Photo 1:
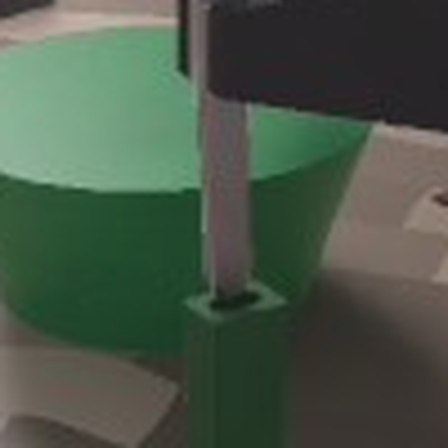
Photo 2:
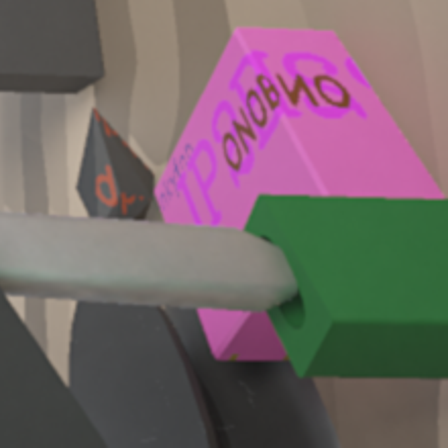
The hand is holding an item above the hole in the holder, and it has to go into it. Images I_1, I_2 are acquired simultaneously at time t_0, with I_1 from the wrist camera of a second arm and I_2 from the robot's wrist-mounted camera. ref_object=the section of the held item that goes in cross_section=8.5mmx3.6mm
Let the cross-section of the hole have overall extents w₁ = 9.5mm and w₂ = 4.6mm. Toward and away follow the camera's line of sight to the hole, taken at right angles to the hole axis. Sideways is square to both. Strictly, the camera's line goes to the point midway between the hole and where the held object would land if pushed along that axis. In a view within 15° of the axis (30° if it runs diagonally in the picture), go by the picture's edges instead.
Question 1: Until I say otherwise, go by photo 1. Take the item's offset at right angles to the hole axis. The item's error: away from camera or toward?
Away from the camera.
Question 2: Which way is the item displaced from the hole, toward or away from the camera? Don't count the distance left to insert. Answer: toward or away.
away
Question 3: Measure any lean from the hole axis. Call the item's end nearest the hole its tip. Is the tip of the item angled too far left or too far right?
Too far right
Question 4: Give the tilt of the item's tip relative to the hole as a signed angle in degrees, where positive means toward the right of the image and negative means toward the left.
+2°
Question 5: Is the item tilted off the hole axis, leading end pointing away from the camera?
yes
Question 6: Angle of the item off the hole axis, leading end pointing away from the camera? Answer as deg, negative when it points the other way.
2
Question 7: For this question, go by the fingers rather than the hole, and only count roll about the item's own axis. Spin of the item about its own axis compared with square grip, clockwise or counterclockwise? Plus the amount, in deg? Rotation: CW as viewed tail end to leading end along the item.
0°
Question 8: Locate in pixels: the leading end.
(230, 294)
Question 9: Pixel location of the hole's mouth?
(235, 301)
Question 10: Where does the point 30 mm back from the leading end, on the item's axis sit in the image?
(222, 128)
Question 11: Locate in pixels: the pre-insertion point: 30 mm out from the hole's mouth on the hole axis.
(235, 132)
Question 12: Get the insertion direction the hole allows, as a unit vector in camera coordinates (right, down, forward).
[0.04, 0.91, 0.40]
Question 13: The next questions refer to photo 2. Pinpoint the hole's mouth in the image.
(278, 280)
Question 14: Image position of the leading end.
(285, 271)
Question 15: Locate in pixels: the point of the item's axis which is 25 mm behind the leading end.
(44, 255)
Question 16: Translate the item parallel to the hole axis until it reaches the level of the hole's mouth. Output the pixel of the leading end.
(287, 271)
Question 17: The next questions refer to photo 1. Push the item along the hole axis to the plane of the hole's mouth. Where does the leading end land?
(230, 295)
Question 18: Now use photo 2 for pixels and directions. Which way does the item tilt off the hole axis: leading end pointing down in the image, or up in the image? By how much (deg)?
down, 2°
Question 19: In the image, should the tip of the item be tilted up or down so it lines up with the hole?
up
